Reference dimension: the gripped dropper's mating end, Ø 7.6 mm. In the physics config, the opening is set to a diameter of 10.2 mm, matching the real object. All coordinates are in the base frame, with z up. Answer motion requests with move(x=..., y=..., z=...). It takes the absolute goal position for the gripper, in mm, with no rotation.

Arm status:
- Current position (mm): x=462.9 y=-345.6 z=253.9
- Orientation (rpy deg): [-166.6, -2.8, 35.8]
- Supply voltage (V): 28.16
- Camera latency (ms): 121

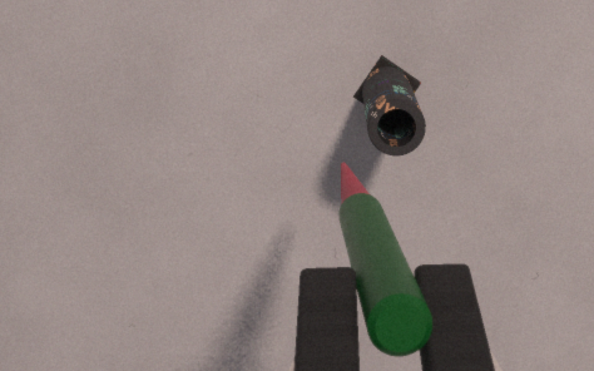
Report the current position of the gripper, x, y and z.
x=462.9 y=-345.6 z=253.9
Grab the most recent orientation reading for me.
[-166.6, -2.8, 35.8]
